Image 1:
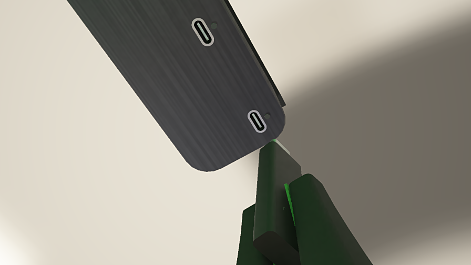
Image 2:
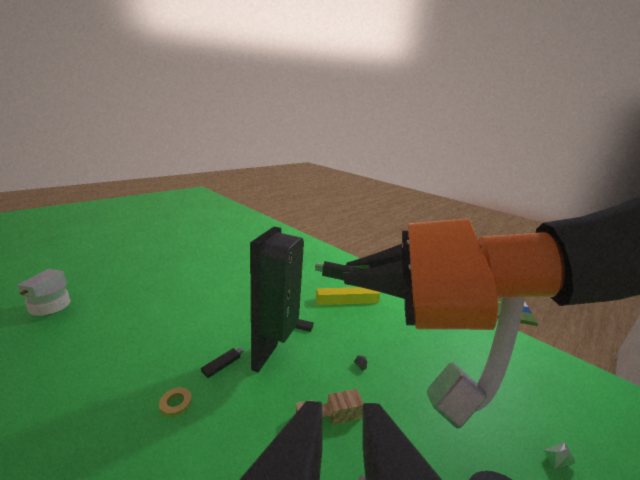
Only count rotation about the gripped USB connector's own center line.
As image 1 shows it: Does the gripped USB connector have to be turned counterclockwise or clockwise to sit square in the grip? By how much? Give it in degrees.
clockwise, 5°
